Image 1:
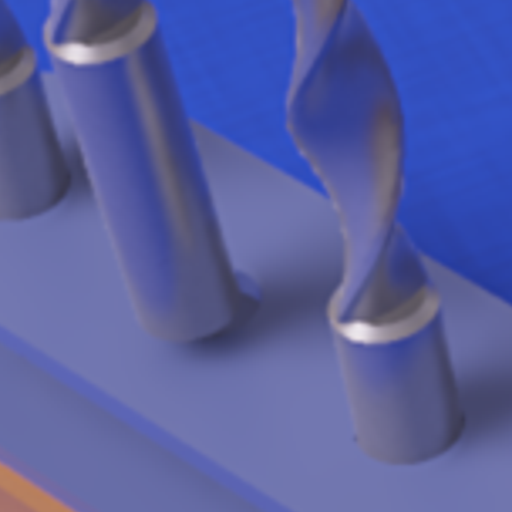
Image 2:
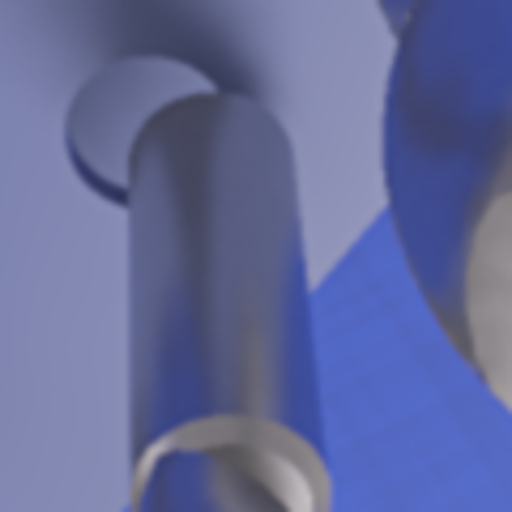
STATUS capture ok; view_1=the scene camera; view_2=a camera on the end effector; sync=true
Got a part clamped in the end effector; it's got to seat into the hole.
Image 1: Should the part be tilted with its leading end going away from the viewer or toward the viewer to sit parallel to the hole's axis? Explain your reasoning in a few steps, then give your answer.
If it were straight, the part would be seen about 49° from end-on
It's seen about 48° from end-on
Its rear end leans 49 - 48 = 1° toward the viewer, so its leading end points away from the viewer
So: toward
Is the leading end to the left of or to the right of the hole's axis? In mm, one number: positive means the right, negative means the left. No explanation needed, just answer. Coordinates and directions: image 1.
-1.7
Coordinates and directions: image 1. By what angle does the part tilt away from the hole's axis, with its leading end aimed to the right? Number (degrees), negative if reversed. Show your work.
Leading end at x=191, y=311
30 mm back along its center line: x=113, y=68
If it were straight, that would be at x=126, y=59
The difference has a component of 14.4 px to the left
At about 11.59 px/mm, that's 14.4 / 11.59 = 1.2 mm
Its rear end leans asin(1.2 / 30) = 2° that way, so its leading end points to the right
So: 2
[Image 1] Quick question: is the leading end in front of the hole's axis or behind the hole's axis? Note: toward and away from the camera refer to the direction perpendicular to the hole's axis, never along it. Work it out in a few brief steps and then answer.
Image 1: leading end at x=191, y=311, hole at x=208, y=303
Image 2: leading end at x=211, y=159, hole at x=148, y=135
Let g be the gap along the axis, d the offset away from image 1's camera, and s the offset to the right in image 1
s ≈ -1.7 mm
In image 1 it looks -0.4 mm out along the axis: 0.76 g + 0.65 d = -0.4
In image 2 it looks 3.8 mm across the axis (right is positive): -0.9 d - 0.43 s = 3.8
Solving: g = 2.4 mm, d = -3.4 mm
So: in front
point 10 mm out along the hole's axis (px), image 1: x=187, y=222
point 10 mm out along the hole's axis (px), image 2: x=143, y=213
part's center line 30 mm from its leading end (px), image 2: x=227, y=443
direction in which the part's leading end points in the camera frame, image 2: [-0.04, -0.60, 0.80]
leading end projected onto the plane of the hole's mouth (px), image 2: x=211, y=142
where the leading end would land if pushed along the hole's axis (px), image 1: x=195, y=330
